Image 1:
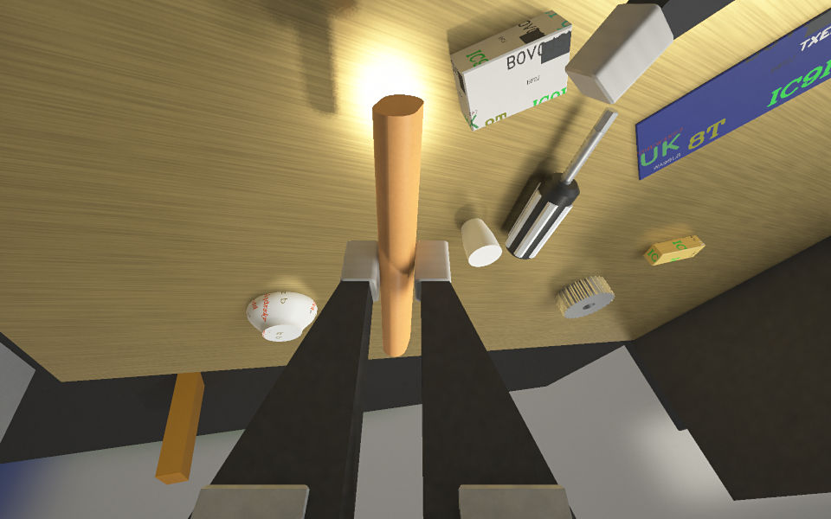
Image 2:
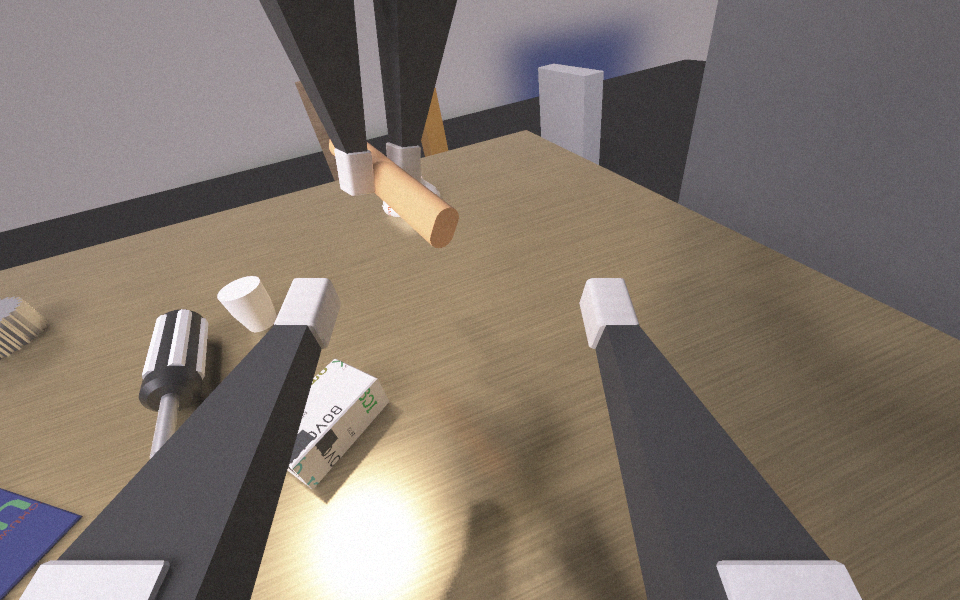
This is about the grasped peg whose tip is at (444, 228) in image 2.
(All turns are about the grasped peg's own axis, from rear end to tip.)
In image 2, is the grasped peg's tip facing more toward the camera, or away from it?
toward
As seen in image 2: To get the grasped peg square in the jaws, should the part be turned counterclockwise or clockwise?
counterclockwise
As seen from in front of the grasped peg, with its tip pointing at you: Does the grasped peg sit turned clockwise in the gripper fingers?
yes
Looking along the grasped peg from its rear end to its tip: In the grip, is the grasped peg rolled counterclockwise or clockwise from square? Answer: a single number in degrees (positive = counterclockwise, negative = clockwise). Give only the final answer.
15
